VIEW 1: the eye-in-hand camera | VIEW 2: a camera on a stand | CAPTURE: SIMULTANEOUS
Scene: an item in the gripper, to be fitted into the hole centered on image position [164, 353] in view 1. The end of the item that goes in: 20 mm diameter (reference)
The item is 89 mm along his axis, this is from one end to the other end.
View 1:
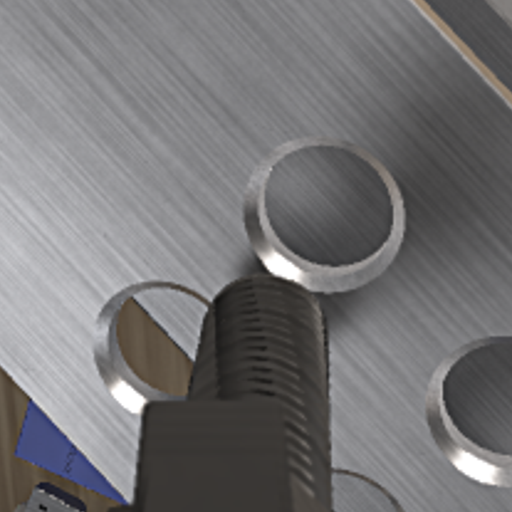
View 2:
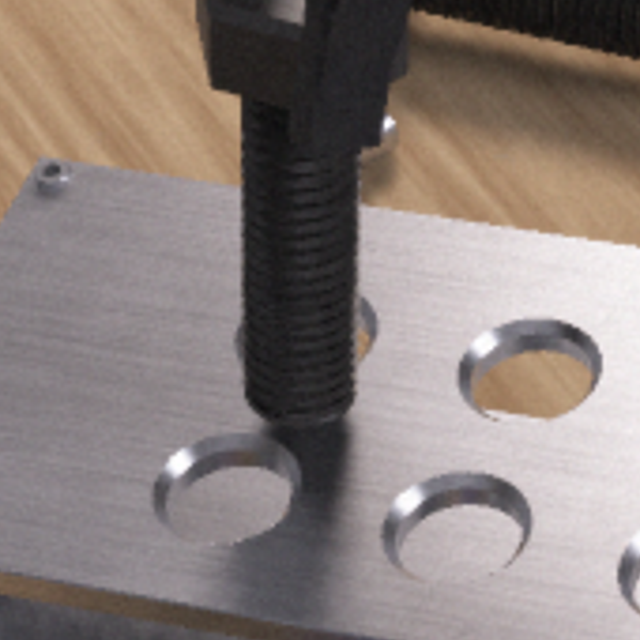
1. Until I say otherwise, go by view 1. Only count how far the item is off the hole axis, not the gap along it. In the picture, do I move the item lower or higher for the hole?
Move it lower in the picture.
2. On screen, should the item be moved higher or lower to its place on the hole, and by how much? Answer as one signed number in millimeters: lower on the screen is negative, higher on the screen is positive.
-8.7 mm
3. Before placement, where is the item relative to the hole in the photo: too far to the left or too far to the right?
It's too far to the right.
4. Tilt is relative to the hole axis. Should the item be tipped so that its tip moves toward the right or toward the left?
Its tip should move toward the right.
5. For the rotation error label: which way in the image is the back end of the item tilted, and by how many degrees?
Right, 11°
